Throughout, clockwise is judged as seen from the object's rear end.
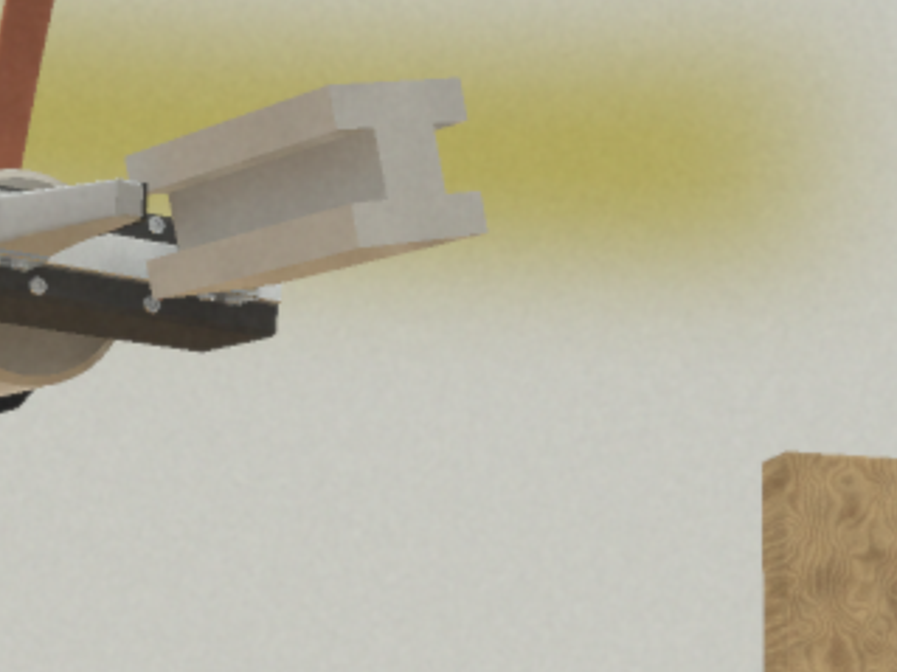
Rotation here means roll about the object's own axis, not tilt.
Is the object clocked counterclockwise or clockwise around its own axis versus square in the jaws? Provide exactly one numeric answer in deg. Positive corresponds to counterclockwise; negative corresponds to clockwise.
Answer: -16
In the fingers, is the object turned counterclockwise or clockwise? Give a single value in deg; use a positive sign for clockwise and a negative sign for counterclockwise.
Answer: 16
